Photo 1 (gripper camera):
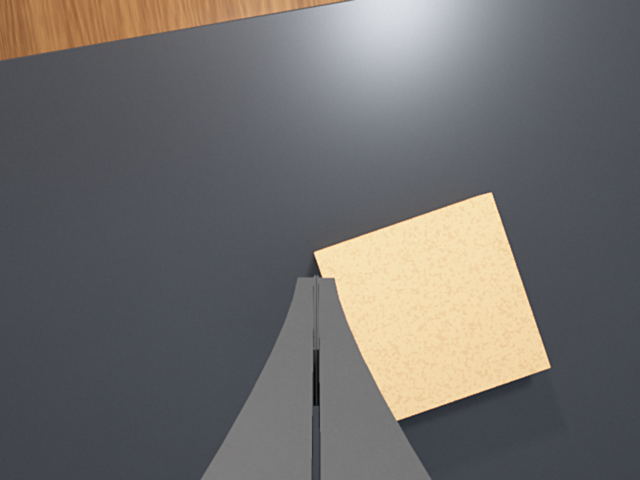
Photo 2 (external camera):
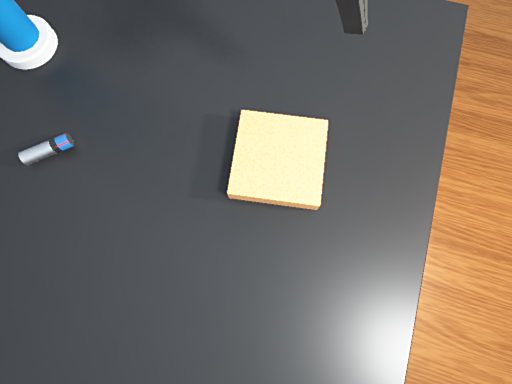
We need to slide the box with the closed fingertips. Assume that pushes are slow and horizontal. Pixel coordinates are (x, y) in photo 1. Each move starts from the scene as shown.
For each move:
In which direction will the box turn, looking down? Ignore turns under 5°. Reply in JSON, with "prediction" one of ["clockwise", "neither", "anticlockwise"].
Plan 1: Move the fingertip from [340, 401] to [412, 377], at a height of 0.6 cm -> {"prediction": "anticlockwise"}
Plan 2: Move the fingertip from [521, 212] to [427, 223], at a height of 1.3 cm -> {"prediction": "anticlockwise"}
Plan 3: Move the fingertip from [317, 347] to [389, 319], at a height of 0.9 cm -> {"prediction": "neither"}
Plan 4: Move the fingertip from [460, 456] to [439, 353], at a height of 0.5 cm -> {"prediction": "neither"}
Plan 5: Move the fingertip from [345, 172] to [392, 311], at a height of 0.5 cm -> {"prediction": "anticlockwise"}
